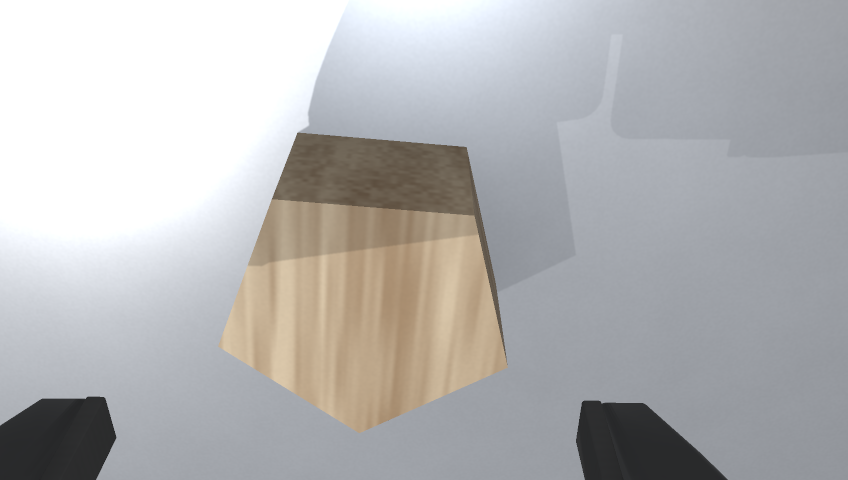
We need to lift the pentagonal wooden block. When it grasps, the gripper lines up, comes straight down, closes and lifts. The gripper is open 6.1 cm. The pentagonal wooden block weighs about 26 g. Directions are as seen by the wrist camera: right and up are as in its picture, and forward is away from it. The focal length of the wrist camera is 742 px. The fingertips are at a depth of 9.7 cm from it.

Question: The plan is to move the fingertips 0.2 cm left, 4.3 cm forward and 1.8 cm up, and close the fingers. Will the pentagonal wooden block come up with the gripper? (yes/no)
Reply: yes
